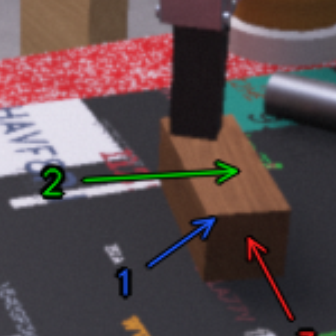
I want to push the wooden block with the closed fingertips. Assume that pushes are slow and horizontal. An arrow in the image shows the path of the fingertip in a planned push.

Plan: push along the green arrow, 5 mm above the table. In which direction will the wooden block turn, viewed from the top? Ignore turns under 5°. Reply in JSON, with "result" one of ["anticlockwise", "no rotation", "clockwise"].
{"result": "clockwise"}

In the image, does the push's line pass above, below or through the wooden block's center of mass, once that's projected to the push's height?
Above it

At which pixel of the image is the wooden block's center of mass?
[218, 193]

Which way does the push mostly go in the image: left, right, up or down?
right

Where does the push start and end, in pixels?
From [84, 180] to [235, 171]
